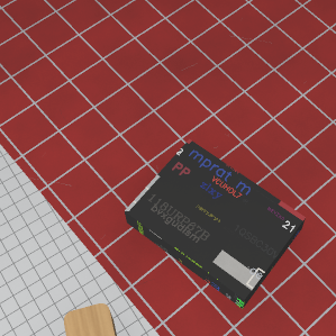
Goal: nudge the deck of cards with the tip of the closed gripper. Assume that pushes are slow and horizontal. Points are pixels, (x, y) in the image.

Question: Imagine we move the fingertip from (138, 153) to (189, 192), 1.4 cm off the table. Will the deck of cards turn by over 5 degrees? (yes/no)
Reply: no

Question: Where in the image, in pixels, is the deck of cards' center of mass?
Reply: (214, 220)

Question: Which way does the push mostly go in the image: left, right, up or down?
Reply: right
